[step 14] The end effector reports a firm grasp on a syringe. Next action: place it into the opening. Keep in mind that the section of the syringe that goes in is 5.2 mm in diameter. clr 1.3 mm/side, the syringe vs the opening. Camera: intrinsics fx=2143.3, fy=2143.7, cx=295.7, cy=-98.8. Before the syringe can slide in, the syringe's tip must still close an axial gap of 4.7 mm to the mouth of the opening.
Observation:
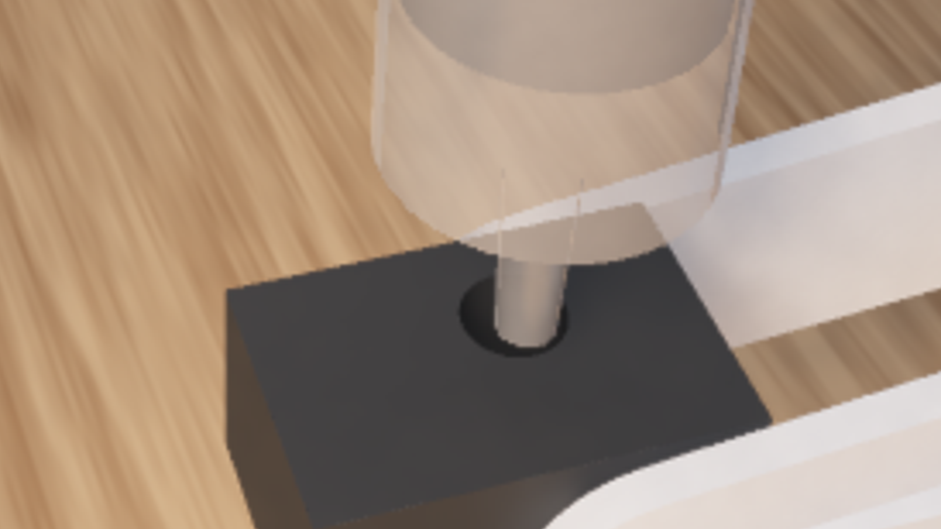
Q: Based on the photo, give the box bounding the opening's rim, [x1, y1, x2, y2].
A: [458, 274, 568, 357]
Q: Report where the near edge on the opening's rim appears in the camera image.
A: (508, 356)
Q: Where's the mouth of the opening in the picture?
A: (513, 315)
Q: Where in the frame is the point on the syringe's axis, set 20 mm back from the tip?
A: (552, 92)
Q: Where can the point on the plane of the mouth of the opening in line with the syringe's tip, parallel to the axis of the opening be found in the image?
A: (519, 371)
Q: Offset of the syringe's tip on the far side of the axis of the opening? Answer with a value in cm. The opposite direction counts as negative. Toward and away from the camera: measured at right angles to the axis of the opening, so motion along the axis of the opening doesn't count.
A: -0.5
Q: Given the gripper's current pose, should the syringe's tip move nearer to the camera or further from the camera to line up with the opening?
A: further
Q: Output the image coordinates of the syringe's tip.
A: (525, 324)
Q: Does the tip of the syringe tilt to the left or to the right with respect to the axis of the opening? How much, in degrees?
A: right, 1°
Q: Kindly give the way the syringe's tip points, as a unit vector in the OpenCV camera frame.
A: [-0.02, 0.83, 0.56]
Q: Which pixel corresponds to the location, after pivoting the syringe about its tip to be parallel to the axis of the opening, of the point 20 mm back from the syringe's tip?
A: (553, 103)
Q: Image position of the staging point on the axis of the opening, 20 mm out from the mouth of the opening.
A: (539, 104)
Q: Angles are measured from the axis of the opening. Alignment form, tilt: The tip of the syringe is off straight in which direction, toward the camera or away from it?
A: The tip is off straight by 3° toward the camera.
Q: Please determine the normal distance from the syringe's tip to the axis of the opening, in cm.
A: 0.5 cm
